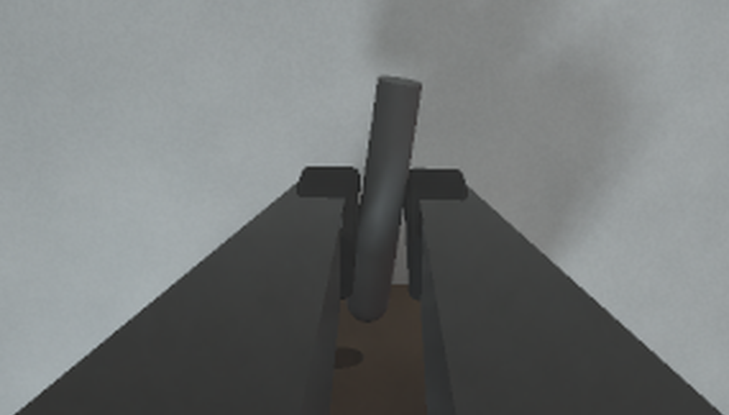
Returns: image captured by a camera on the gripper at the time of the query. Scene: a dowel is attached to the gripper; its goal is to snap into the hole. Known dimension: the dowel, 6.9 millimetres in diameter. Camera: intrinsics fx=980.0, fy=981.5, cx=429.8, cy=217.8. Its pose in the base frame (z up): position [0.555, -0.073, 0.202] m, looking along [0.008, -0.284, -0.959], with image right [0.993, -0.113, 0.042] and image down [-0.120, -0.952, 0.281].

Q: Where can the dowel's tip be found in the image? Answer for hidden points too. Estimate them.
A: [365, 320]
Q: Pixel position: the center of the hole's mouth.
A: [338, 357]
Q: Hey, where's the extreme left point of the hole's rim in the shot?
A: [313, 358]
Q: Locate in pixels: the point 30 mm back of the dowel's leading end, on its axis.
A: [391, 141]
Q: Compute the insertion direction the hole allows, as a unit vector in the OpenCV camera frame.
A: [0.00, 0.96, 0.28]
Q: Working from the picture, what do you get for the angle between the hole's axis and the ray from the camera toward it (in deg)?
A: 66 degrees
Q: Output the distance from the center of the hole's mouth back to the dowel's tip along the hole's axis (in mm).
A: 7 mm
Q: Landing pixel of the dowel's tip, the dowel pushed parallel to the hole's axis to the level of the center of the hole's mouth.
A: [365, 357]
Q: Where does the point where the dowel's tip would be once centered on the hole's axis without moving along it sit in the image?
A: [337, 320]
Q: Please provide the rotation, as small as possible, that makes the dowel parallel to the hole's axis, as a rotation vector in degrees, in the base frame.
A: [0, 0, 9]
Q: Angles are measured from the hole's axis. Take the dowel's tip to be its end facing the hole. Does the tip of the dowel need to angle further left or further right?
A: Further right
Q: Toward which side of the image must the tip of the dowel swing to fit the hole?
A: Right
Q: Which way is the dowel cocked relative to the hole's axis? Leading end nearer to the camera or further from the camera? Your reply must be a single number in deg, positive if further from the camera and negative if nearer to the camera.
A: 1
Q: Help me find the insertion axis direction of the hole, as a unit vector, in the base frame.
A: [-0.12, -0.99, 0.00]
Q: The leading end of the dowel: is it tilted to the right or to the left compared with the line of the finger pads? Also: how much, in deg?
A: left, 7 degrees
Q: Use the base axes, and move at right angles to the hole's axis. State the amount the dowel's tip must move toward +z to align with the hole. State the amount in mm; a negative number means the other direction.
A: 0
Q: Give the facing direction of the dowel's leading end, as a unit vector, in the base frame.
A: [-0.26, -0.96, -0.01]
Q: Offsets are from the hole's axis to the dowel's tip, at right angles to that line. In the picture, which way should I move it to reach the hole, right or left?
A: left
